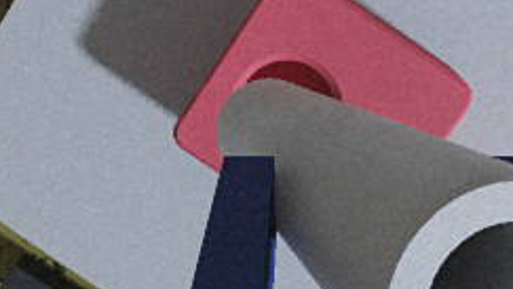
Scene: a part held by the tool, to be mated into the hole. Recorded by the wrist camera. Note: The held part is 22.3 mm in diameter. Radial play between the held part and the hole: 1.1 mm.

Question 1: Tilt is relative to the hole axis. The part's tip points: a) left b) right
a

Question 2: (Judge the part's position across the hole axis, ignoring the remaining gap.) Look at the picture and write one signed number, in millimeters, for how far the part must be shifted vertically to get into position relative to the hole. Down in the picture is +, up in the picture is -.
+2.9 mm

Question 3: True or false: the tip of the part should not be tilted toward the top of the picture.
False

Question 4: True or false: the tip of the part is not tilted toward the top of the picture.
True

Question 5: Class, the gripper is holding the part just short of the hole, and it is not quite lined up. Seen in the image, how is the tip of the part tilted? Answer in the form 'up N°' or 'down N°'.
down 5°

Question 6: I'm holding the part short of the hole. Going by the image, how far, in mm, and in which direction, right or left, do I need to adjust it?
2.2 mm, right
